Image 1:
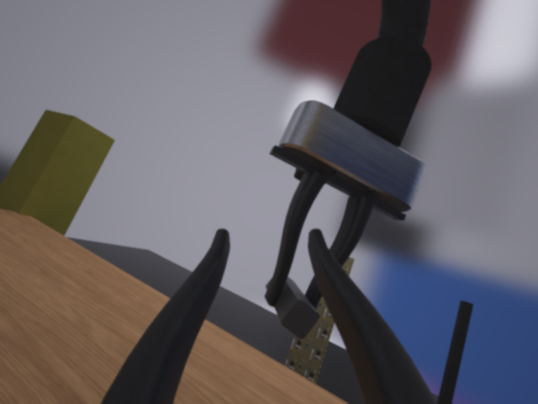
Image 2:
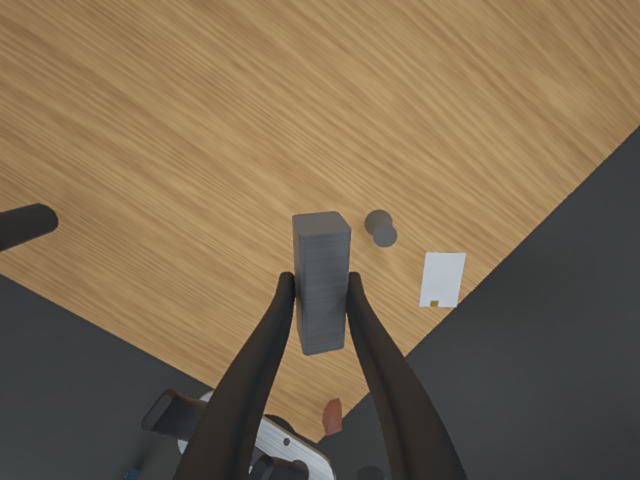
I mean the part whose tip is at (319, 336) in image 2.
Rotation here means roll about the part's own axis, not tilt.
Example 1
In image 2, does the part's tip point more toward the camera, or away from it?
away

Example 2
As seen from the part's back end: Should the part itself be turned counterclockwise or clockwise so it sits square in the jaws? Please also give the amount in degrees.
14° clockwise

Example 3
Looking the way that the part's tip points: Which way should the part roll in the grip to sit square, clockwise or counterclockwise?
clockwise

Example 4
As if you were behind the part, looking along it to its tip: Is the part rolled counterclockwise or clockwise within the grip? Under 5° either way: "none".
counterclockwise
